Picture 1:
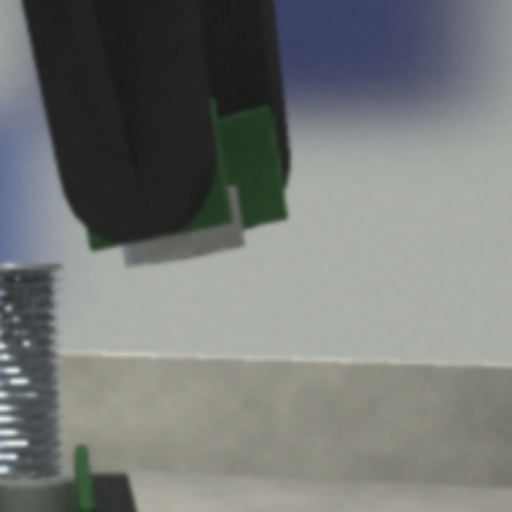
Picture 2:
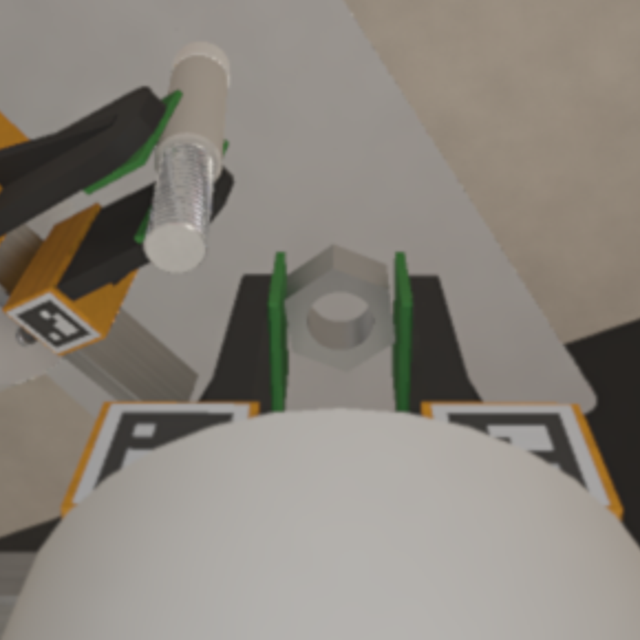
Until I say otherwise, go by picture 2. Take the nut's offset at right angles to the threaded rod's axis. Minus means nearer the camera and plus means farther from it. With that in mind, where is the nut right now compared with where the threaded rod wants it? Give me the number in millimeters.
+8.1 mm
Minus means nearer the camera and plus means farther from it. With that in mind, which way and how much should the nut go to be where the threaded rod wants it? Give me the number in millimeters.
-8.1 mm
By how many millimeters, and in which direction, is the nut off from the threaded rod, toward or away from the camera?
8.1 mm away from the camera
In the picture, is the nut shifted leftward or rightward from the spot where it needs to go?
It's shifted rightward.
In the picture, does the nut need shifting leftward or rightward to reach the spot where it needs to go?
It needs shifting leftward.
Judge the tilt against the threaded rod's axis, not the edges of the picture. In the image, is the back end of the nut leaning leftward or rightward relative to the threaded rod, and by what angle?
Leftward, 5.0°
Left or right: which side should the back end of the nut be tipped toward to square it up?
Right
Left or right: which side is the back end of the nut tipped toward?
Left
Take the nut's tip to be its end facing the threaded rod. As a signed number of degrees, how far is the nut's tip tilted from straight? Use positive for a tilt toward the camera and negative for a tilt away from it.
-8.2°
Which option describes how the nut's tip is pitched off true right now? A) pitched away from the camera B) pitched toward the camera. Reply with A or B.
A
